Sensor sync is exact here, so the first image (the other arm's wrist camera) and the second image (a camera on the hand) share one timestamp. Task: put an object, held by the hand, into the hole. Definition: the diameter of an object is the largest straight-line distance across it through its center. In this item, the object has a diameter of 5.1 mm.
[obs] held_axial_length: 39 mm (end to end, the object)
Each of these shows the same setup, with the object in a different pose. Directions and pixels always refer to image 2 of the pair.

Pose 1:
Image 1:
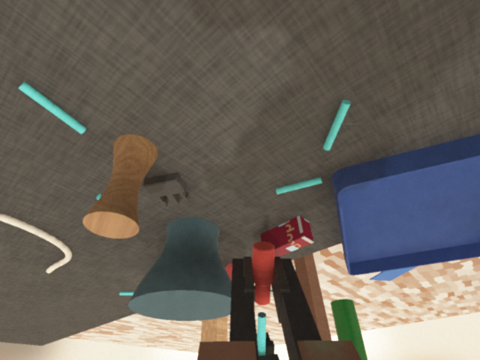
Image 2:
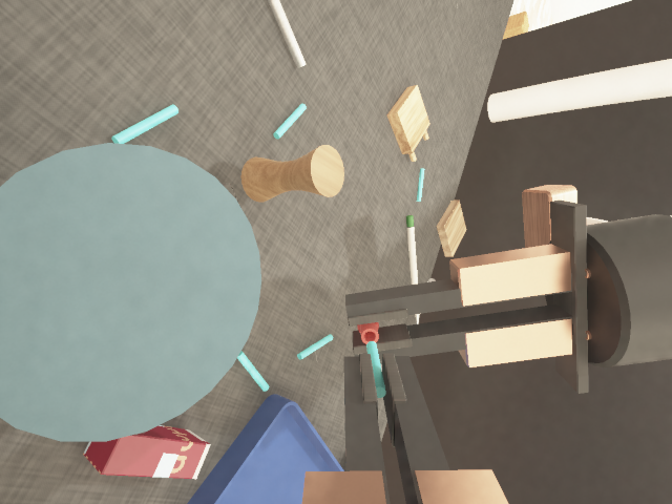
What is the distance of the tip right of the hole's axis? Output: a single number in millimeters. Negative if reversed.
0.0

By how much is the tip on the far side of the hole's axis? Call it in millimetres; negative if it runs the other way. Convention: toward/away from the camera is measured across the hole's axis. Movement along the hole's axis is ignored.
0.0
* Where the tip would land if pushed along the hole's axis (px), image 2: (369,336)

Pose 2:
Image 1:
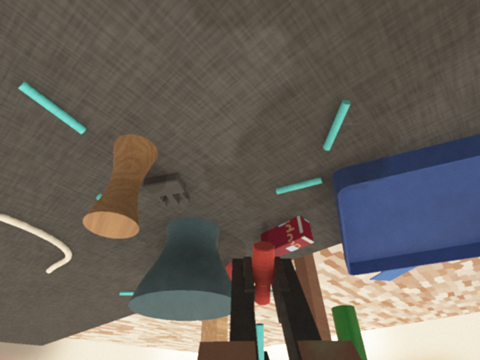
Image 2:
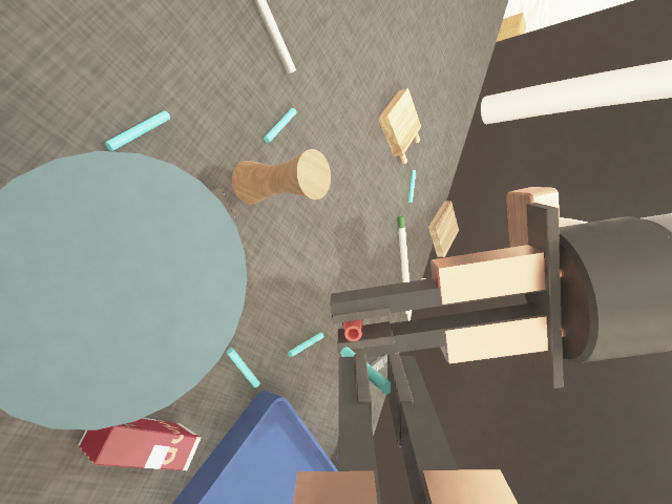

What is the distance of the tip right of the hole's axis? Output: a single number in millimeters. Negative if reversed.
-4.6

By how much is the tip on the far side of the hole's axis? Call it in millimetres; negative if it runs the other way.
-0.3
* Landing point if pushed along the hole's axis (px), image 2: (344,333)

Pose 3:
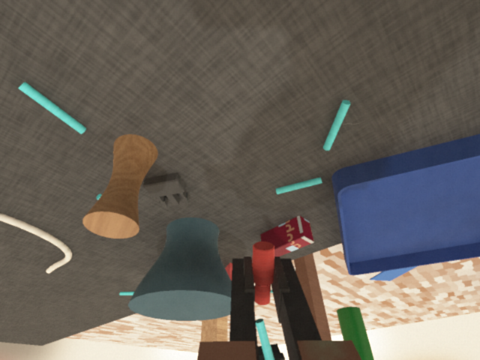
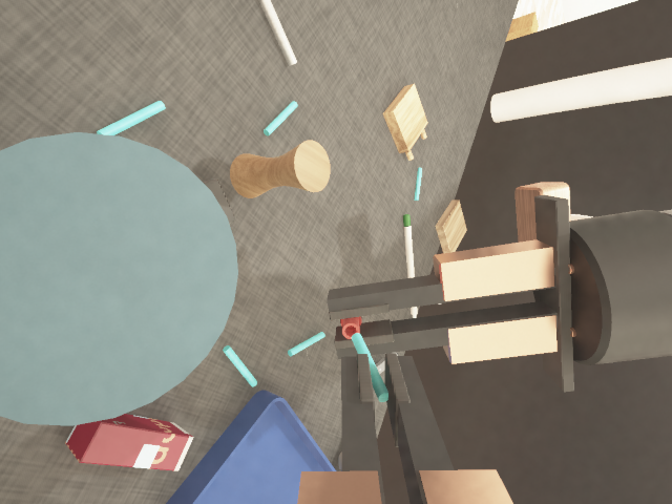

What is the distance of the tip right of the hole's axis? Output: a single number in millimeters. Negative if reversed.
2.6

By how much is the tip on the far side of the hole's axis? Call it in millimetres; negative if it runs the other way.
-2.2
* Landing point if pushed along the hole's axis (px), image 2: (355,327)

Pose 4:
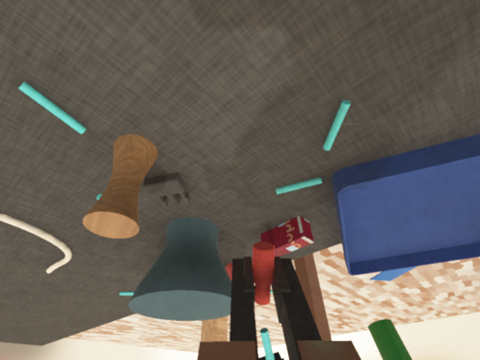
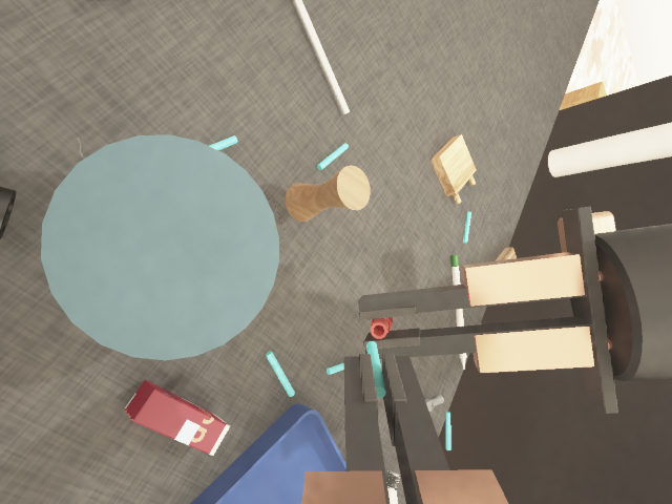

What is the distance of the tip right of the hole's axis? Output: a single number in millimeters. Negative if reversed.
-0.8

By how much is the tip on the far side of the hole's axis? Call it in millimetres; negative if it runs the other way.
2.3
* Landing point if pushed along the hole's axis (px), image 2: (376,333)

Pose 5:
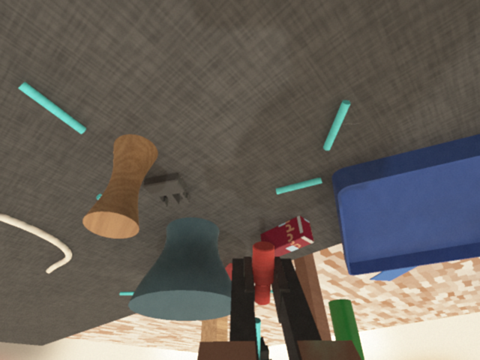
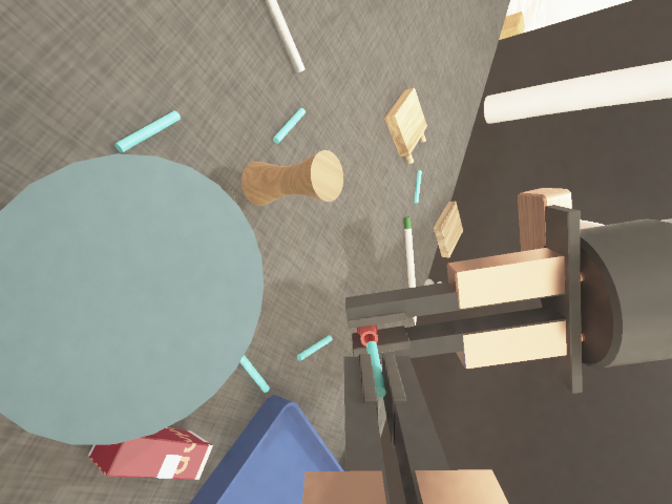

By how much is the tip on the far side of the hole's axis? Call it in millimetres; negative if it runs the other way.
-3.1
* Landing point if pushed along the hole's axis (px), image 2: (369,333)
